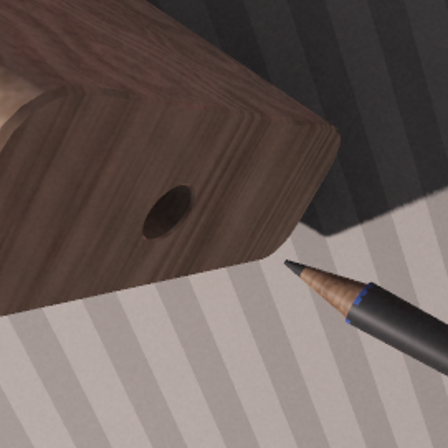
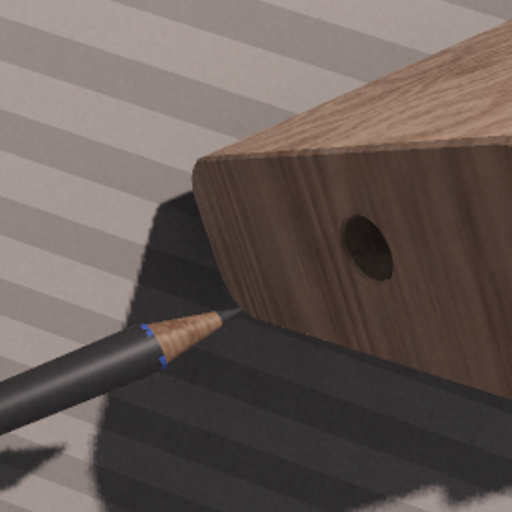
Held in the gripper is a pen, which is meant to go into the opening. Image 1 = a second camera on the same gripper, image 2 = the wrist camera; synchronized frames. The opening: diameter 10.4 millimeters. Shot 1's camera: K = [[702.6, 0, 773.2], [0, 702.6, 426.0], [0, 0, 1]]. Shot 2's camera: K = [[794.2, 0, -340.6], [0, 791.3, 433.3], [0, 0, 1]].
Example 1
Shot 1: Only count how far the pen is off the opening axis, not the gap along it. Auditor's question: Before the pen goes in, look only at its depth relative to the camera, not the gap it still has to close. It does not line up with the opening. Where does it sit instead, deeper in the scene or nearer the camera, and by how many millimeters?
Deeper in the scene, 1 mm
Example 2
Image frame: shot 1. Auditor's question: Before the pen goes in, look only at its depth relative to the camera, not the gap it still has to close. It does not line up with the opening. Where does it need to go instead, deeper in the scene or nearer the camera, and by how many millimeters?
Nearer the camera, 1 mm
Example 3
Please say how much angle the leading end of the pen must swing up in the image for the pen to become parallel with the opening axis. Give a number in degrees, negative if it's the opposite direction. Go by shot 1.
2
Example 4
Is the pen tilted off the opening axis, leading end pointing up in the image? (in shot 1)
No
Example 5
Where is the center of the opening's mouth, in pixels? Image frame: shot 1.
(169, 213)
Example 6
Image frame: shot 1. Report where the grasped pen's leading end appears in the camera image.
(285, 261)
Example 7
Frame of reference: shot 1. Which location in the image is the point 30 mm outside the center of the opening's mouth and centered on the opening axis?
(352, 319)
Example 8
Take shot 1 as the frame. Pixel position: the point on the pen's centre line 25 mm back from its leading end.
(427, 339)
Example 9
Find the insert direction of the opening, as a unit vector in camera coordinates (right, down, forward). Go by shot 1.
[-0.78, -0.52, -0.34]
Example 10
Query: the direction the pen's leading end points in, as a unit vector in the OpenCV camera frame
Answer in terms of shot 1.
[-0.80, -0.49, -0.35]
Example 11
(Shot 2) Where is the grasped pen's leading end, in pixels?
(240, 309)
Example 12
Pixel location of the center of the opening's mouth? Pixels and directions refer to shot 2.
(365, 249)
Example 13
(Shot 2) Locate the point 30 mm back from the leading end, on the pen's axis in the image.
(42, 391)
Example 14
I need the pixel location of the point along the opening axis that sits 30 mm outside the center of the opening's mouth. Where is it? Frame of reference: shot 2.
(146, 335)
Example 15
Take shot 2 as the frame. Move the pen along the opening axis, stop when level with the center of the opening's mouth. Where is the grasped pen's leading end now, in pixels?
(362, 262)
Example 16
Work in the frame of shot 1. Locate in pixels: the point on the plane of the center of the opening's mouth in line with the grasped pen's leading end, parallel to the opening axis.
(182, 201)
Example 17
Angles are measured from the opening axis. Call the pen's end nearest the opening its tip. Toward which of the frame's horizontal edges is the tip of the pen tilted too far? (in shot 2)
Toward the top edge
